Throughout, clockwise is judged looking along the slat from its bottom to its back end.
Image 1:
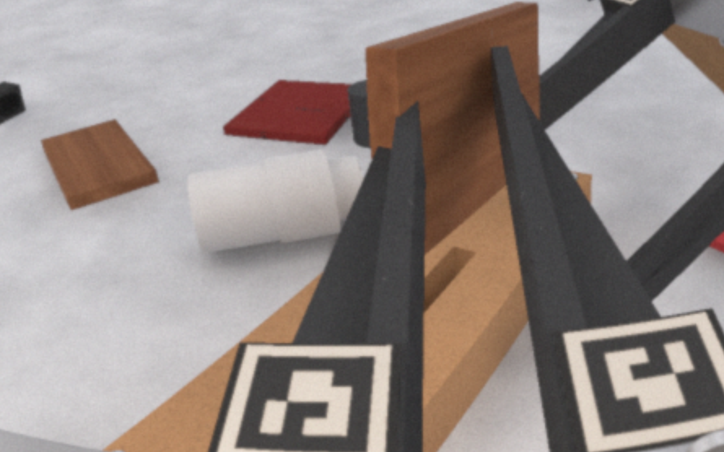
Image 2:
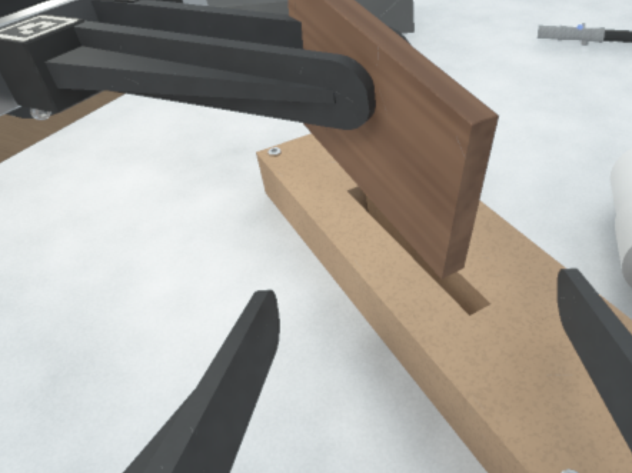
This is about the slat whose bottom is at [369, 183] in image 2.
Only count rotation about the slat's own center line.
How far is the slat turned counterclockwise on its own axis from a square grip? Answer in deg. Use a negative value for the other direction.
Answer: 27.3
